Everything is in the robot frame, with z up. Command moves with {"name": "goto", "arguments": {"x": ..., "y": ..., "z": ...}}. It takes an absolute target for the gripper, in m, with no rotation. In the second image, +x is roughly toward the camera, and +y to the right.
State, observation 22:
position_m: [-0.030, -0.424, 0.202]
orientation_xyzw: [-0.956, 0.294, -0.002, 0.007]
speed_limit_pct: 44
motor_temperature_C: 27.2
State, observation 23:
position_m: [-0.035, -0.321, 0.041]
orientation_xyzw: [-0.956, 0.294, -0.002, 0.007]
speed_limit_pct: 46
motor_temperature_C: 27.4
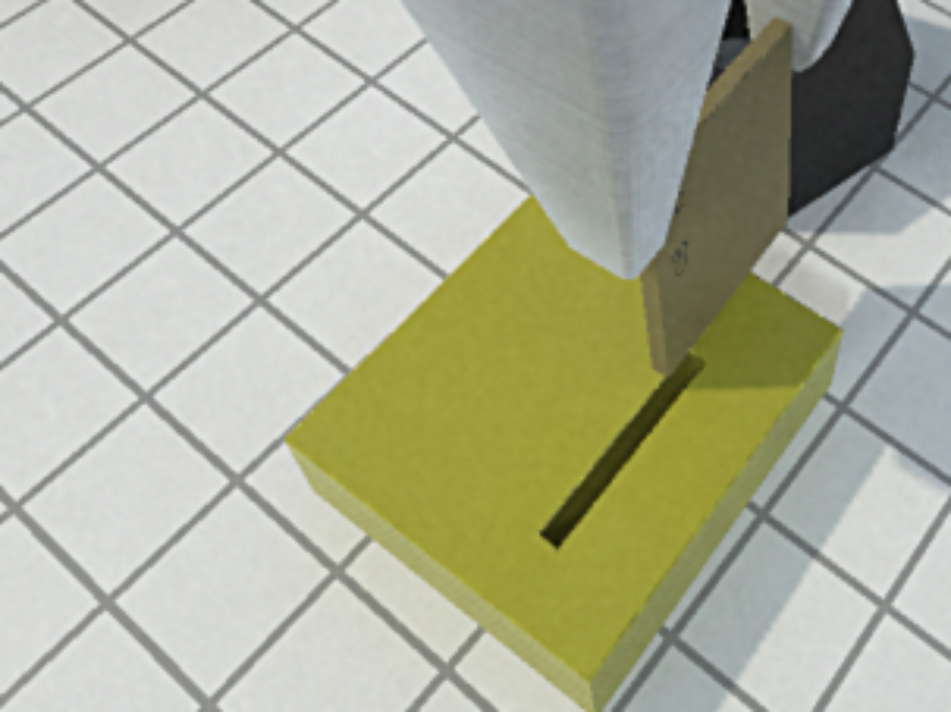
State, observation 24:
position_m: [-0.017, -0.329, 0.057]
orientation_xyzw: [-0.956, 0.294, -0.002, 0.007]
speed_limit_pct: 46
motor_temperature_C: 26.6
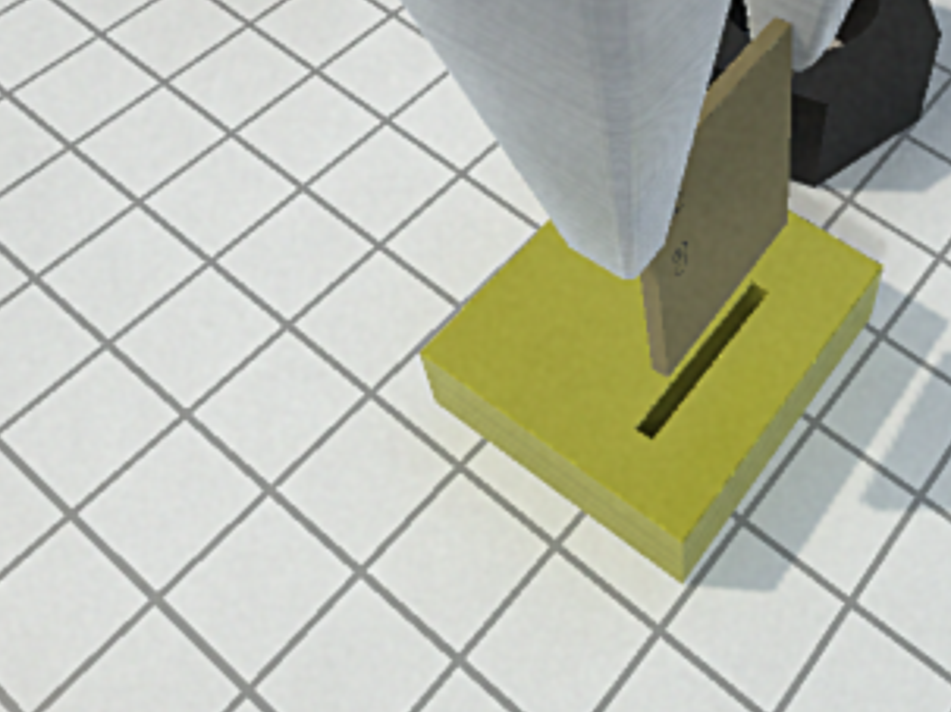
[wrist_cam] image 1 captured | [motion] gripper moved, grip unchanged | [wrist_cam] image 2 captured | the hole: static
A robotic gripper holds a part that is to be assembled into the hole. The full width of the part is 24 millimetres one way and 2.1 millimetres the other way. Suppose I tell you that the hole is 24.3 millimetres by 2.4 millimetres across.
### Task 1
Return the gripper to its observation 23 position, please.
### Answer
{"name": "goto", "arguments": {"x": -0.035, "y": -0.321, "z": 0.041}}
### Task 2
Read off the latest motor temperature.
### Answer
26.6 C
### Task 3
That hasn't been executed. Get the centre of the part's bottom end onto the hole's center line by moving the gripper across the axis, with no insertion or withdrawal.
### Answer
{"name": "goto", "arguments": {"x": -0.018, "y": -0.331, "z": 0.057}}
